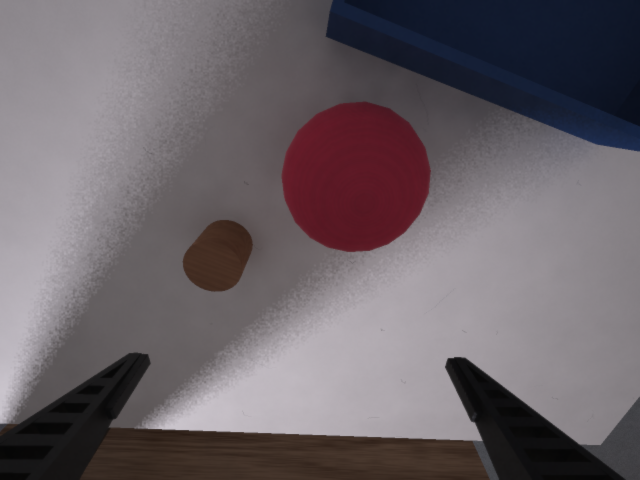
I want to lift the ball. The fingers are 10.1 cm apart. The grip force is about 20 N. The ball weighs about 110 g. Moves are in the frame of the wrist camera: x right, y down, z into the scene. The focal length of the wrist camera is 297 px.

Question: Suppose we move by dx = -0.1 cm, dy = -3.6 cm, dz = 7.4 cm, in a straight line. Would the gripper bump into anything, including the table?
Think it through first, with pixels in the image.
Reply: Path of the gripper's tip: (299, 359) to (306, 249)
Height above the table: 10.8 cm to 2.5 cm
After 7.6 cm, a finger hits the cylinder at (217, 255).
Answer: Yes

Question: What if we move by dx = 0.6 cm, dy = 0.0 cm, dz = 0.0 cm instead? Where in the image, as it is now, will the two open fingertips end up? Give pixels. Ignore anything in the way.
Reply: (167, 357) and (462, 361)

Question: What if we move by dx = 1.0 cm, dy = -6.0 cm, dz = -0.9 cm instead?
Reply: (165, 175) and (487, 185)

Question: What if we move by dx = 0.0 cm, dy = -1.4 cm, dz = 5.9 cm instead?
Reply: (212, 289) and (400, 292)
